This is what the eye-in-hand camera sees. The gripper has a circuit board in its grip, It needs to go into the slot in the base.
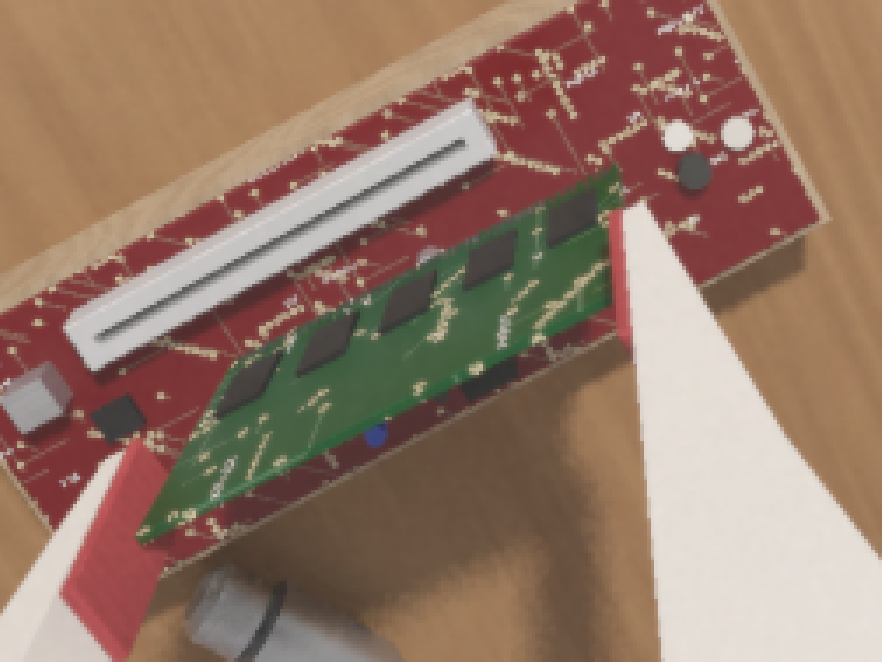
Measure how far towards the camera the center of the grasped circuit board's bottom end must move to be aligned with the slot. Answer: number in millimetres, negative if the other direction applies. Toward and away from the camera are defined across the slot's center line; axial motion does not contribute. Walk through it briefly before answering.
Leading end at [425, 265], slot at [280, 242]
Gap along the axis ≈ 12.3 mm
Pushed straight in, it lands at [426, 235]
Its miss has a component of 27.6 px nearer to the camera
Scale that way ≈ 5.48 px/mm
Offset = 27.6 / 5.48 = 5.0 mm
Answer: -5.0
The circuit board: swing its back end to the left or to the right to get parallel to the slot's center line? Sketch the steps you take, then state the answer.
Leading end at [425, 265]
50 mm back along its center line: [380, 416]
If it were straight, that would be at [418, 432]
The difference has a component of 40.6 px to the left
At about 7.92 px/mm, that's 40.6 / 7.92 = 5.1 mm
Its back end leans asin(5.1 / 50) = 6° that way, so its leading end points to the right
Answer: Right
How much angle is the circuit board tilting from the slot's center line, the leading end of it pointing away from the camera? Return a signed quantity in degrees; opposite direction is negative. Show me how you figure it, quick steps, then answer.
Leading end at [425, 265]
50 mm back along its center line: [380, 416]
If it were straight, that would be at [418, 432]
The difference has a component of 9.9 px nearer to the camera
At about 7.28 px/mm, that's 9.9 / 7.28 = 1.4 mm
Its back end leans asin(1.4 / 50) = 2° that way, so its leading end points further from the camera
Answer: 2
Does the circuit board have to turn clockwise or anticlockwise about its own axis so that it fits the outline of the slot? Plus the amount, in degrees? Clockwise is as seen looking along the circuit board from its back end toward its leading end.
0°
